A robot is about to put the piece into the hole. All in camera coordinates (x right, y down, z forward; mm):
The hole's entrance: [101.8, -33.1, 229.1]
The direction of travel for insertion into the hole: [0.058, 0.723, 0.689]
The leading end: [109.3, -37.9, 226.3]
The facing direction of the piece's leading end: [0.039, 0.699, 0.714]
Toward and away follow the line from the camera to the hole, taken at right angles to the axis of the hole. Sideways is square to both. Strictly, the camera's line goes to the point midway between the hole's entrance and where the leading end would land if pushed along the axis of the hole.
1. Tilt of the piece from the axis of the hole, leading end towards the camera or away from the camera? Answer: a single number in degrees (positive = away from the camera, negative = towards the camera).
1
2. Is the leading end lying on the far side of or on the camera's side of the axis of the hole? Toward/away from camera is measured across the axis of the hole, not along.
far side
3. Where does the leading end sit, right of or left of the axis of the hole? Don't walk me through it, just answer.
right
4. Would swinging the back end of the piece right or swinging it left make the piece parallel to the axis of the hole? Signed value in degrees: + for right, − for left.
-2
